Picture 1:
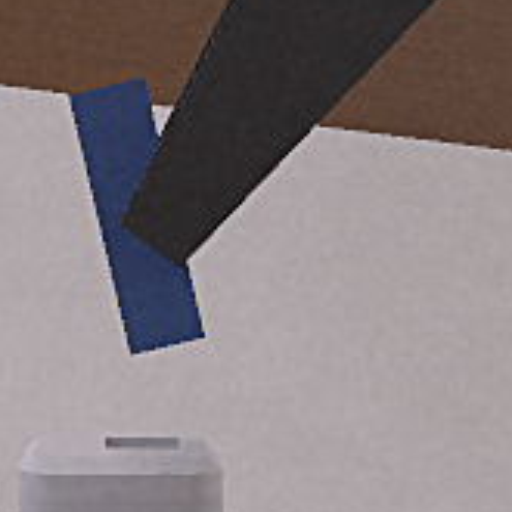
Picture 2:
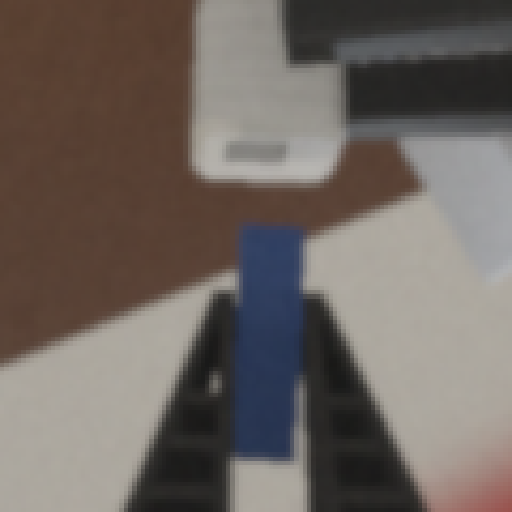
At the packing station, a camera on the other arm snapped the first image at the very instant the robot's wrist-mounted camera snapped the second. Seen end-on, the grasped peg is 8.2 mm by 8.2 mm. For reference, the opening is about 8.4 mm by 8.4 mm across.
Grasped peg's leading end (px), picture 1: (166, 344)

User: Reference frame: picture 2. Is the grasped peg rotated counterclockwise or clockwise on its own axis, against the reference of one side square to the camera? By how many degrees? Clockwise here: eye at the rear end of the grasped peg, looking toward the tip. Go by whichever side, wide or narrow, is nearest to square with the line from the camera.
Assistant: Unclear from this view: probably between 29 deg clockwise and 4 deg counterclockwise. I'd look again from closer, or from another side.
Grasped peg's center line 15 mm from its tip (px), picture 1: (134, 210)
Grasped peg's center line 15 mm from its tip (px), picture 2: (266, 346)
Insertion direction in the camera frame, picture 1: [0.00, 0.99, 0.13]
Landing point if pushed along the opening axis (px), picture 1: (166, 445)
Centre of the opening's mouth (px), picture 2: (254, 152)

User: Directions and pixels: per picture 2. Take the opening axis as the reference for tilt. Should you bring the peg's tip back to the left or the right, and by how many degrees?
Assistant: The left, 3°

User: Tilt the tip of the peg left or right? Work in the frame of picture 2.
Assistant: Left
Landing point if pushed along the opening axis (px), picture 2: (272, 147)

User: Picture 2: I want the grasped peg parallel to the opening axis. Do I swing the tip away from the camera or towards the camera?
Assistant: Away
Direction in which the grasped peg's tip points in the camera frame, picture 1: [0.23, 0.97, 0.10]
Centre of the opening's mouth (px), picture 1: (143, 442)

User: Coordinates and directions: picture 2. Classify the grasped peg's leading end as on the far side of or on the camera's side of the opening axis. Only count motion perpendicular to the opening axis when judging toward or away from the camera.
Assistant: Camera's side

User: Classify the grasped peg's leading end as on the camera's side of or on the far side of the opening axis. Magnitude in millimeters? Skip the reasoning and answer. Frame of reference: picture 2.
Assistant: 2.3 mm to the camera's side
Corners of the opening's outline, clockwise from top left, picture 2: (225, 140), (287, 143), (282, 164), (223, 161)
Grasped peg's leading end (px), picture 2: (272, 227)

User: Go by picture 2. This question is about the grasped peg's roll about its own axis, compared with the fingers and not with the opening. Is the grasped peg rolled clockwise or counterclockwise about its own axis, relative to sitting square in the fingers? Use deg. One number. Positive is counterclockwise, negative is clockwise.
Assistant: -2
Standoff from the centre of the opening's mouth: 11.2 mm
